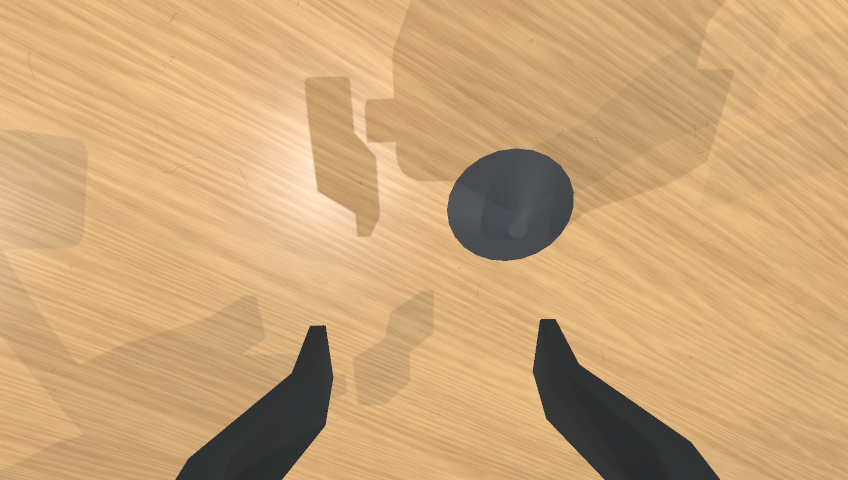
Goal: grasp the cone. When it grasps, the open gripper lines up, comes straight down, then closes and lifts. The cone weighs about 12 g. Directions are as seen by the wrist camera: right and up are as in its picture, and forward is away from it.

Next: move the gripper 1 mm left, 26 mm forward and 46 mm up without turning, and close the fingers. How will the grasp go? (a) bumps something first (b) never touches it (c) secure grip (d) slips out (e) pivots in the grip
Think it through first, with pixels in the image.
Open fingertips: (339, 217) and (518, 213)
Their height above the table: 9 mm
Way in: a finger hits the cone at (521, 235).
Answer: a
